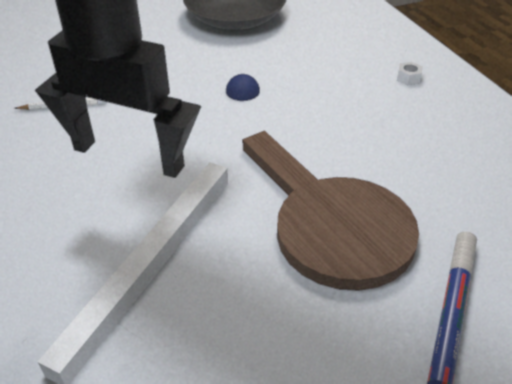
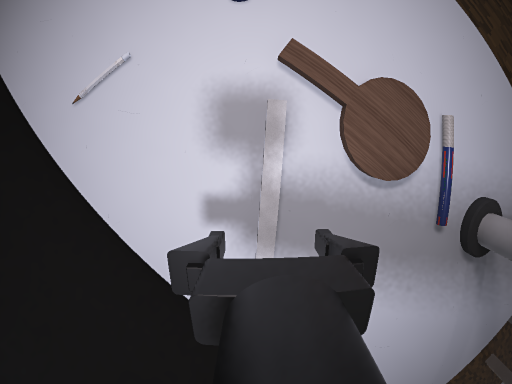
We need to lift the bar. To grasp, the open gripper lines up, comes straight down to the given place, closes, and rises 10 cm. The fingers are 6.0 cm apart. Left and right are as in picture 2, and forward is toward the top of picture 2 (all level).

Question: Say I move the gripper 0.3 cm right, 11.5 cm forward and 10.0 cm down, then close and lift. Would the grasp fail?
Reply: Yes.

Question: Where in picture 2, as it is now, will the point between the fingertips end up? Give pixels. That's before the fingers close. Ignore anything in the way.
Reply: (267, 95)

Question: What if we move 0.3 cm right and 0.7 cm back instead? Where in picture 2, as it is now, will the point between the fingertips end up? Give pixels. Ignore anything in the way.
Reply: (275, 250)

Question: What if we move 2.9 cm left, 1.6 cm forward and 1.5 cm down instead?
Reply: (228, 212)

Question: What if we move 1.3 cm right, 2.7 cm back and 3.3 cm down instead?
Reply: (283, 257)

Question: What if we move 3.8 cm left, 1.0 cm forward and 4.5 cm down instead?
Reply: (220, 209)

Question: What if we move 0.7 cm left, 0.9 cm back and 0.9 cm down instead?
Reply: (259, 248)

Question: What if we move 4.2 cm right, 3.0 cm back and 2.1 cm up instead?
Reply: (335, 292)

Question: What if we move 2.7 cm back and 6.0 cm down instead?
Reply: (266, 245)

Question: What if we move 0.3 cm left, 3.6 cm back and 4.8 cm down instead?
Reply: (262, 259)
